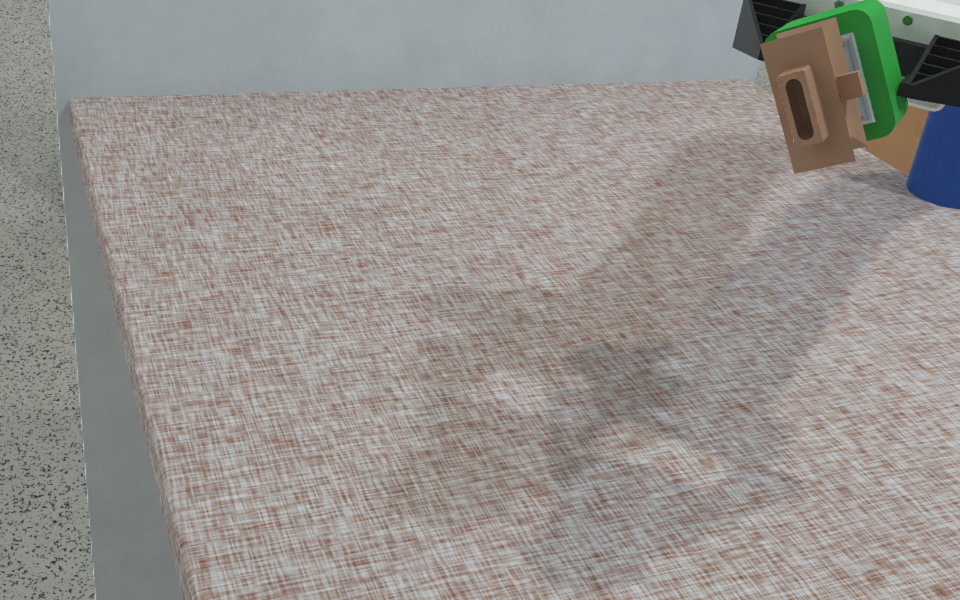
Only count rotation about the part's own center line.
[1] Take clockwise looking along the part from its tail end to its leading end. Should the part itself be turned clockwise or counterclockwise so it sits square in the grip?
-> counterclockwise

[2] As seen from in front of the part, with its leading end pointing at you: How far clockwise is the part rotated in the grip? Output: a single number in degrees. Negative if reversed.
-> -29

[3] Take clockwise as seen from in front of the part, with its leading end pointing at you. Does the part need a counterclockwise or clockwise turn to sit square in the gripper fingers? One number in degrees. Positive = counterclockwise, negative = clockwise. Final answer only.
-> -29
